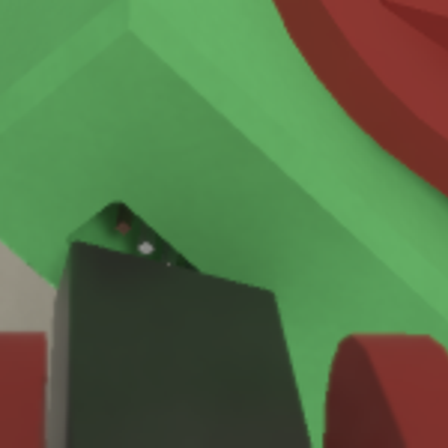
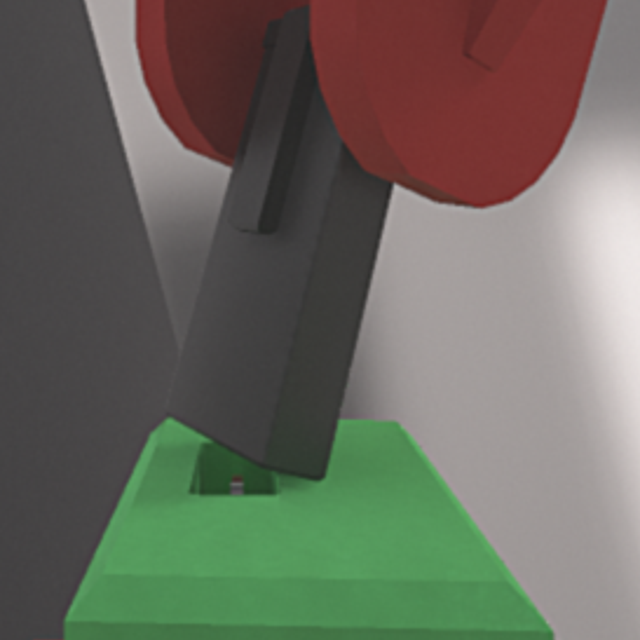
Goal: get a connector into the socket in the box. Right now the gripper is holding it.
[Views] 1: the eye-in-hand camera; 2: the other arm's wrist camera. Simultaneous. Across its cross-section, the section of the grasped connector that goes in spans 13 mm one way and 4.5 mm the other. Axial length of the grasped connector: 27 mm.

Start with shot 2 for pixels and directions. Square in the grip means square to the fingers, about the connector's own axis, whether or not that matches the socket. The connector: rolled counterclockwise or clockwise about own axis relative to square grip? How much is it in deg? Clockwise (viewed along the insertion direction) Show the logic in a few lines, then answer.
Across its tip, its midline runs from (205, 439) to (268, 454)
Square in the fingers, that would run from (210, 441) to (263, 452)
So it's rolled about 14° clockwise
Answer: clockwise, 14°

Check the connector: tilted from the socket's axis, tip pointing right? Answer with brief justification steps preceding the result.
Tip at (237, 447)
20 mm back along its center line: (319, 129)
If it were straight, that would be at (234, 114)
The difference has a component of 86.0 px right
At about 15.54 px/mm, that's 86.0 / 15.54 = 5.5 mm
Its tail end leans asin(5.5 / 20) = 16° that way, so its tip points left
Answer: no

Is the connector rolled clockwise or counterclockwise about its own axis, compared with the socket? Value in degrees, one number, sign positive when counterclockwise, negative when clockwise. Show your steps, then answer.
Across its tip, its midline runs from (205, 439) to (268, 454)
Matched to the socket, that would run from (201, 435) to (273, 458)
So it's rolled about 29° counterclockwise
Answer: 29

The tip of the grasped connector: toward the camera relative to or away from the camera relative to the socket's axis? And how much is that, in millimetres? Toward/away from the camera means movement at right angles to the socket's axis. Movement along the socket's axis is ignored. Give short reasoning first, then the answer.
Shot 2: tip at (237, 447), socket at (236, 465)
Shot 1: tip at (164, 298), socket at (166, 287)
Let g be the gap along the axis, d the offset away from shot 2's camera, and s the offset to the right in shot 2
s ≈ 0.1 mm
In shot 2 it looks 1.0 mm out along the axis: 0.98 g + 0.22 d = 1.0
In shot 1 it looks -0.1 mm across the axis (right is positive): -0.77 d + 0.64 s = -0.1
Solving: g = 1.0 mm, d = 0.2 mm
Answer: away, 0.2 mm

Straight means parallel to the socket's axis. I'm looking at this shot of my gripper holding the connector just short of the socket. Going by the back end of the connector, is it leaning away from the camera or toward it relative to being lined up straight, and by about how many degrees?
Away from the camera, 5°

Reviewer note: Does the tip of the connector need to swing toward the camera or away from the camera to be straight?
The tip needs to swing 5° away from the camera.
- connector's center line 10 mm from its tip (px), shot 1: (175, 405)
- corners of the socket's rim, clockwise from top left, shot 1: (62, 240), (117, 197), (270, 334), (214, 373)
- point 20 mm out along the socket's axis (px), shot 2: (232, 130)
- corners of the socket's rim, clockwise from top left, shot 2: (200, 441), (274, 442), (280, 496), (188, 495)
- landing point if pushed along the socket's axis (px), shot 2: (237, 465)
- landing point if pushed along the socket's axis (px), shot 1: (165, 284)
